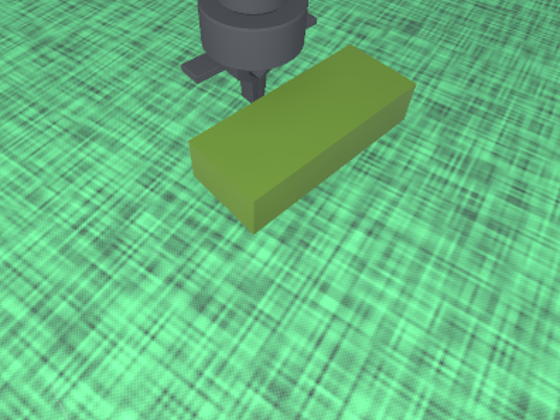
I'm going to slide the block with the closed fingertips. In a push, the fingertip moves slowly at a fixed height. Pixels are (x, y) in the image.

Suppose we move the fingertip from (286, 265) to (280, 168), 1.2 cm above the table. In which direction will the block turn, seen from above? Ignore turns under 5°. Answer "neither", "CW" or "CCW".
CW
